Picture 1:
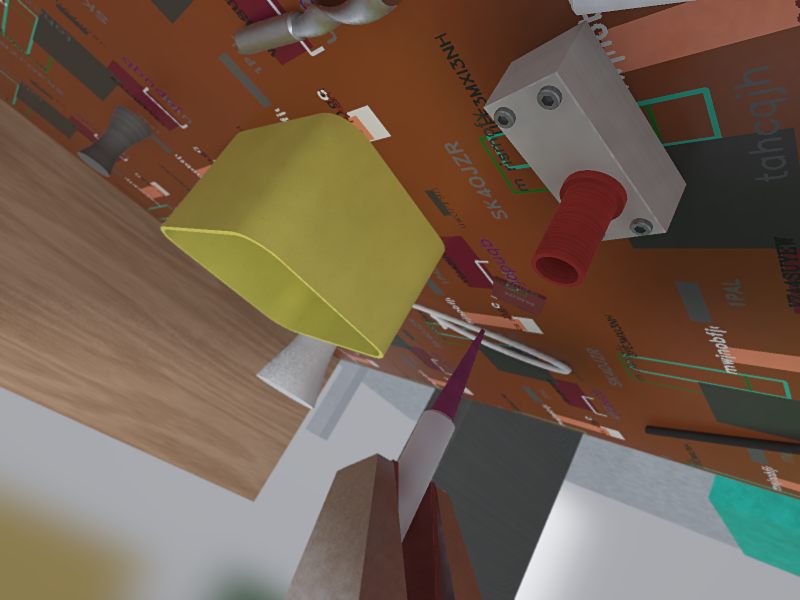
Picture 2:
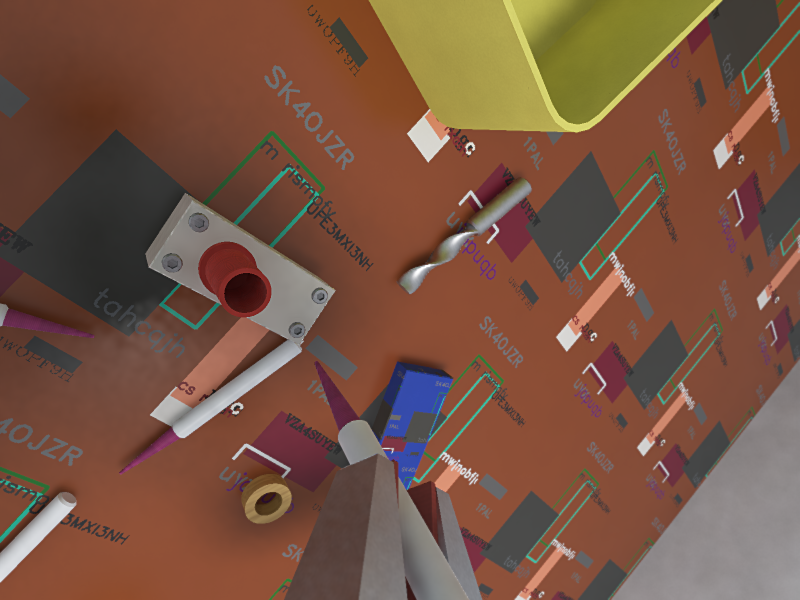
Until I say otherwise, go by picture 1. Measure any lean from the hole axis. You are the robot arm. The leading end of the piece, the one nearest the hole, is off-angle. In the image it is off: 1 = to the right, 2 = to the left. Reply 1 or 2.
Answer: 2
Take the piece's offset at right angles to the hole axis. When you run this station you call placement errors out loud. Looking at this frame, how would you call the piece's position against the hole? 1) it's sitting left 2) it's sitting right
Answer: 1
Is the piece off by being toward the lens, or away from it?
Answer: Toward the lens, 13.2 mm.
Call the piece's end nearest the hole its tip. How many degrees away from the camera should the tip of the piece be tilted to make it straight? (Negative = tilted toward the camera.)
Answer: -13°
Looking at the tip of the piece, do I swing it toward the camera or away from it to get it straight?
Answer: Toward
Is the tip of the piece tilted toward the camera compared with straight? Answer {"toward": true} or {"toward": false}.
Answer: {"toward": false}
